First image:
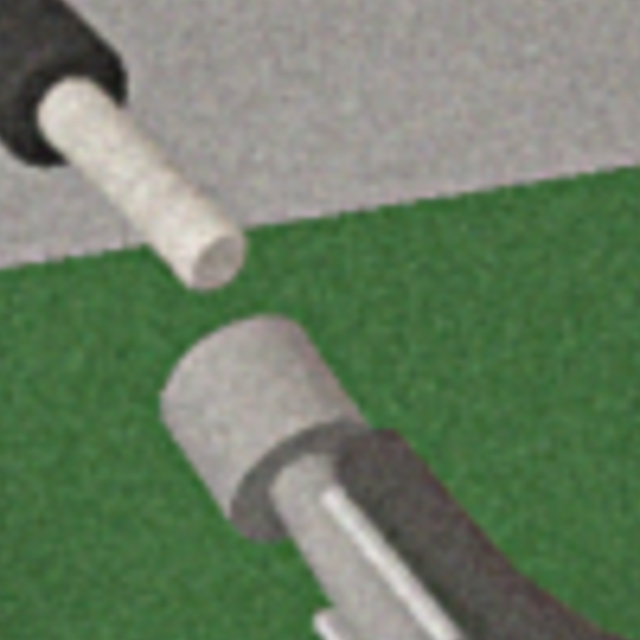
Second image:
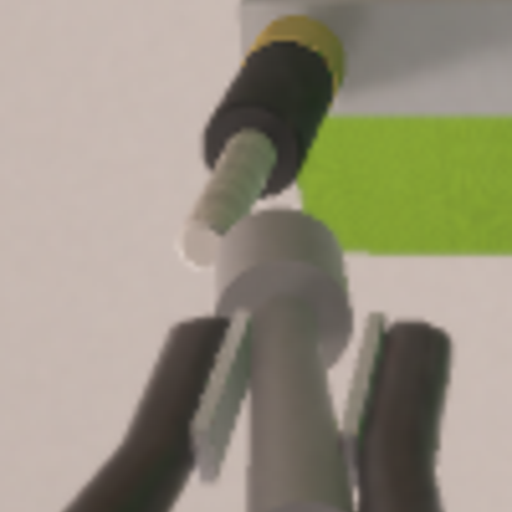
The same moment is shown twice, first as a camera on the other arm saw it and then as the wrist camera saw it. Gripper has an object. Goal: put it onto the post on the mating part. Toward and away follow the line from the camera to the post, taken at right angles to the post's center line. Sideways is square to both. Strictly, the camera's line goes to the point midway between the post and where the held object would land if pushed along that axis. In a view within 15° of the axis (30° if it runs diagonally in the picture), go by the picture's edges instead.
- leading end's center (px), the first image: (232, 375)
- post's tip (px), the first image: (218, 262)
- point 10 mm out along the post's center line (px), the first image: (290, 336)
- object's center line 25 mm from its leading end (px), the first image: (405, 632)
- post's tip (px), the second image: (202, 247)
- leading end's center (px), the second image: (279, 266)
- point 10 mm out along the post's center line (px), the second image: (177, 297)
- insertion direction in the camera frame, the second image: [0.00, -0.32, 0.95]
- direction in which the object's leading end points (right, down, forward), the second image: [-0.21, -0.32, 0.93]
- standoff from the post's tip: 3.1 mm
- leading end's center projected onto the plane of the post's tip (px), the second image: (285, 251)
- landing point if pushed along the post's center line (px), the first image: (211, 352)

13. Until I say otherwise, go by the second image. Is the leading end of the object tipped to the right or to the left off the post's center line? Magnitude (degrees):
left, 11°

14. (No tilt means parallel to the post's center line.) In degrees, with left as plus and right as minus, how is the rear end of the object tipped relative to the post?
-11°

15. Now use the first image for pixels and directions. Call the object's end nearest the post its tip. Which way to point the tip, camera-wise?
Away from the camera.

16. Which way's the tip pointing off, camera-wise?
Toward the camera.
